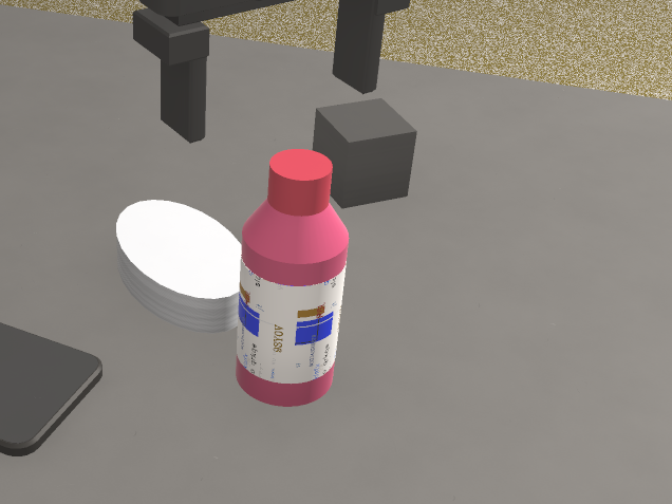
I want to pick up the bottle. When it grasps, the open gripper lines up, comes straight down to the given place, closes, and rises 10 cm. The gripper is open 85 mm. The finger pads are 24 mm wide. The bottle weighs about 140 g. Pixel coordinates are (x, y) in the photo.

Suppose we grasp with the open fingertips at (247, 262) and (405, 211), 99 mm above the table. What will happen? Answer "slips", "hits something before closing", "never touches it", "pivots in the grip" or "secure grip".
slips
